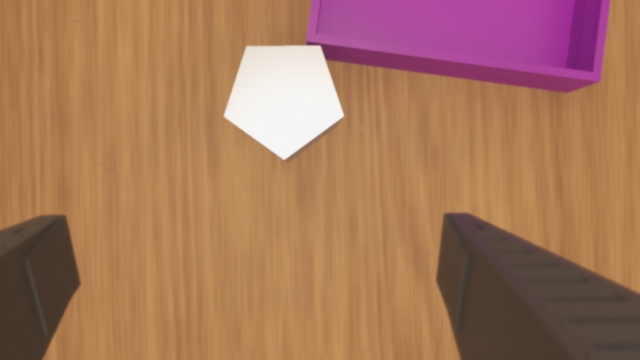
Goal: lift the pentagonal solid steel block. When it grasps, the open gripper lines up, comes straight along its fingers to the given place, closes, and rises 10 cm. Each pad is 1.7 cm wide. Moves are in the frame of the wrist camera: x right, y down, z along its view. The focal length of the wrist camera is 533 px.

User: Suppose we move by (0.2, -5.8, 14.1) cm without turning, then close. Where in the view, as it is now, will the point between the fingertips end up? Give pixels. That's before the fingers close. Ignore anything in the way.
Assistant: (296, 86)

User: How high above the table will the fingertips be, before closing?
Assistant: 3.0 cm

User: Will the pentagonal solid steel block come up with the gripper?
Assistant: Yes
